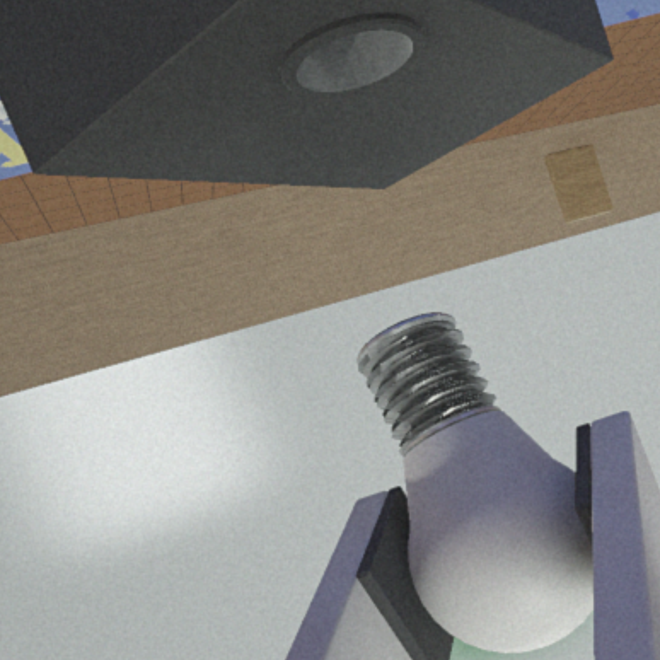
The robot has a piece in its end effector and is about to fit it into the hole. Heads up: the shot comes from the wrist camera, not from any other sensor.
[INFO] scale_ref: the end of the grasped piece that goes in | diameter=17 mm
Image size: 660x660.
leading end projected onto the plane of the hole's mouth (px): [301, 64]
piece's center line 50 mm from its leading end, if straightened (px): [517, 635]
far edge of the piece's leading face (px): [413, 354]
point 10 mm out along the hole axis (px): [380, 129]
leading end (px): [405, 339]
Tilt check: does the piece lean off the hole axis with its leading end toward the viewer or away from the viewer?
away
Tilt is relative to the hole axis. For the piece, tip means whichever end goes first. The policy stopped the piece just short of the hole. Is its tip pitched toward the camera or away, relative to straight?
Its tip is pitched away from the camera.
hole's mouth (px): [355, 62]
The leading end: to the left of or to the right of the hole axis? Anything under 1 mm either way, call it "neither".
left
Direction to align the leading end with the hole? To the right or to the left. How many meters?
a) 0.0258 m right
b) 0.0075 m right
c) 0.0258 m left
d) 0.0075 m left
b
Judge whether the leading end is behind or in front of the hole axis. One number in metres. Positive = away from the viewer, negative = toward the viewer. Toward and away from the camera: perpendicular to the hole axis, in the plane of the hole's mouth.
-0.0047
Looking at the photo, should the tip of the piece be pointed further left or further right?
It should be pointed further right.
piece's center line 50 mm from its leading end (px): [554, 635]
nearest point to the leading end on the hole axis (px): [452, 326]
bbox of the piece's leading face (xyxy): [357, 312, 451, 365]
